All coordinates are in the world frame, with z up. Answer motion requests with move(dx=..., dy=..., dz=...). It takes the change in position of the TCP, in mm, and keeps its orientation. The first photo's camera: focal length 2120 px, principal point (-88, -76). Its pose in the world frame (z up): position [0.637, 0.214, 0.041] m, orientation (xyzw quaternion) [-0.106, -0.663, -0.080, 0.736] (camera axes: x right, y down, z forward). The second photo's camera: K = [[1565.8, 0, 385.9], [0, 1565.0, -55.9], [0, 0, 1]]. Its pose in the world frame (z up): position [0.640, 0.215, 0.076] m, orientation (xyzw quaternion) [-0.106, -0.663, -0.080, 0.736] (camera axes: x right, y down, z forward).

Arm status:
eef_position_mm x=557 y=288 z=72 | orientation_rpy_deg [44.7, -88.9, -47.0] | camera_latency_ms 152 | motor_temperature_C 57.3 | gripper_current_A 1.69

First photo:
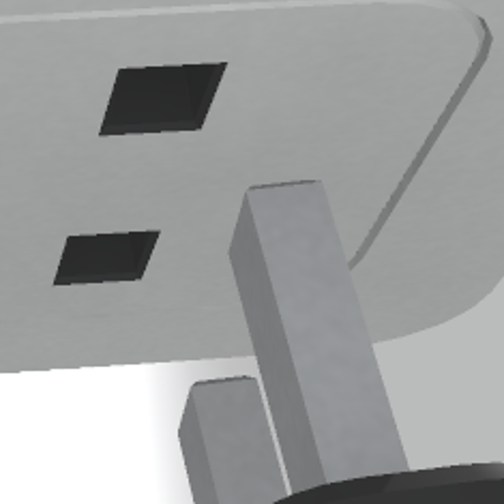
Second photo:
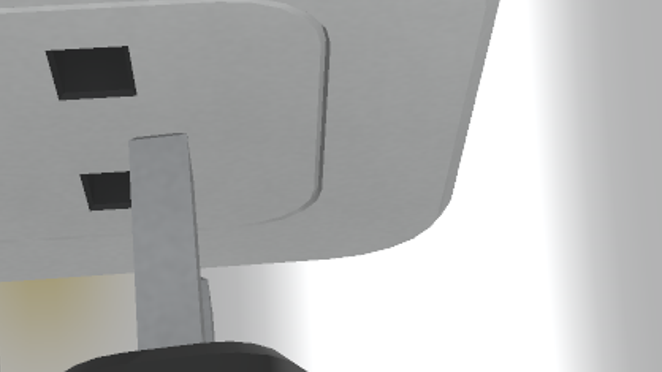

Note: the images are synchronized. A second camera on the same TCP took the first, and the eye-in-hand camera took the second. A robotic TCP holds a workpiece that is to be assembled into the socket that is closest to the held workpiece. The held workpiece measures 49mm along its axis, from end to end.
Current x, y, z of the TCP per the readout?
x=557 y=288 z=72

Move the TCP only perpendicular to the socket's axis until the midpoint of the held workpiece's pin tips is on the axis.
move(dx=0, dy=0, dz=-5)
